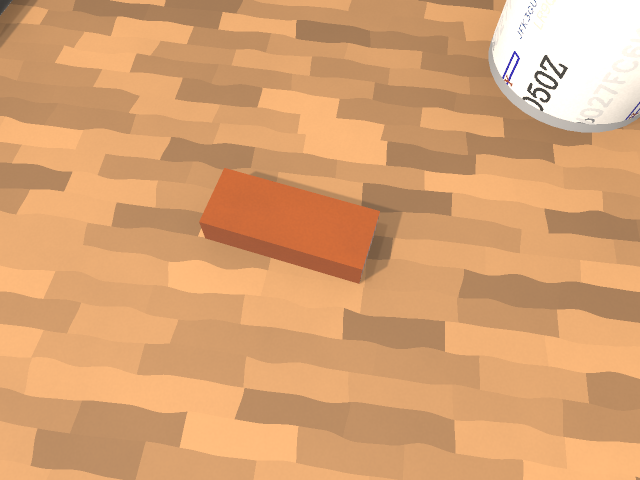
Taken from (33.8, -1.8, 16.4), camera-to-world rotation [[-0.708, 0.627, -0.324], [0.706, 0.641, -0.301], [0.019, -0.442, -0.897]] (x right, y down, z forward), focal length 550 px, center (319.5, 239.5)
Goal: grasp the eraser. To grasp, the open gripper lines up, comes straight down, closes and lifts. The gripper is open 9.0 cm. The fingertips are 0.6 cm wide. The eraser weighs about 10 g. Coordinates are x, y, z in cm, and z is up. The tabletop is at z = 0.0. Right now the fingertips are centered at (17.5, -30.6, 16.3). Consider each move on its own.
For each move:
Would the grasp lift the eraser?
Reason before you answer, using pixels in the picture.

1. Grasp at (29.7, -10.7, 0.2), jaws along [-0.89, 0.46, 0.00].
Open fingertips: (77, 241) and (339, 173)
Their height above the table: 0.2 cm
Way in: clear.
The fingers overlap it by 0.9 cm from their tips.
They meet a corner or a slope.
That's too steep for friction to hold.
Answer: No.

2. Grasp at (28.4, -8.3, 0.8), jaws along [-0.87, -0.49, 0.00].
Open fingertips: (243, 353) and (325, 114)
Their height above the table: 0.8 cm
Way in: clear.
The fingers overlap it by 0.4 cm from their tips.
Width at the pads: 2.0 cm
Once gripped, the pads press on it head-on.
Weight: about 10 g
Center of mass: (290, 225), 0.1 cm horizontally from the middle of where it's gripped
The pads can hold that.
Answer: Yes.

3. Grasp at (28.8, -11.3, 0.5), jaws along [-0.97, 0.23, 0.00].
Open fingertips: (92, 236) and (330, 121)
Their height above the table: 0.5 cm
Way in: clear.
The fingers overlap it by 0.6 cm from their tips.
They only catch its edge, so the first finger pushes it aside.
Answer: No.

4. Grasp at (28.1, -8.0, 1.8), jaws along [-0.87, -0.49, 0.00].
Open fingertips: (252, 343) and (336, 94)
Their height above the table: 1.8 cm
Way in: clear.
Between the pads: nothing. They close 0.6 cm short of it.
Answer: No.

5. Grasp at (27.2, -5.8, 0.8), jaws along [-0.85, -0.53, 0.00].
Open fingertips: (340, 387) and (393, 133)
Their height above the table: 0.8 cm
Way in: clear.
The fingers overlap it by 0.4 cm from their tips.
Width at the pads: 2.0 cm
Once gripped, the pads press on it head-on.
Weight: about 10 g
Center of mass: (290, 225), 2.6 cm horizontally from the middle of where it's gripped
The pads can hold that.
Answer: Yes.

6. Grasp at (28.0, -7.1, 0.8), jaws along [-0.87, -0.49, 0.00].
Open fingertips: (281, 372) and (358, 127)
Their height above the table: 0.8 cm
Way in: clear.
The fingers overlap it by 0.4 cm from their tips.
Width at the pads: 2.0 cm
Once gripped, the pads press on it head-on.
Weight: about 10 g
Center of mass: (290, 225), 1.2 cm horizontally from the middle of where it's gripped
The pads can hold that.
Answer: Yes.

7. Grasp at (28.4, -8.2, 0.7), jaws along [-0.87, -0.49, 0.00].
Open fingertips: (244, 356) and (327, 117)
Their height above the table: 0.7 cm
Way in: clear.
The fingers overlap it by 0.5 cm from their tips.
Width at the pads: 2.0 cm
Once gripped, the pads press on it head-on.
Weight: about 10 g
Center of mass: (290, 225), 0.0 cm horizontally from the middle of where it's gripped
The pads can hold that.
Answer: Yes.

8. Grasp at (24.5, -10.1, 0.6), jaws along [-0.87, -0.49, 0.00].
Open fingertips: (295, 230) and (361, 35)
Their height above the table: 0.6 cm
Way in: a finger hits the eraser at (301, 242).
Answer: No.
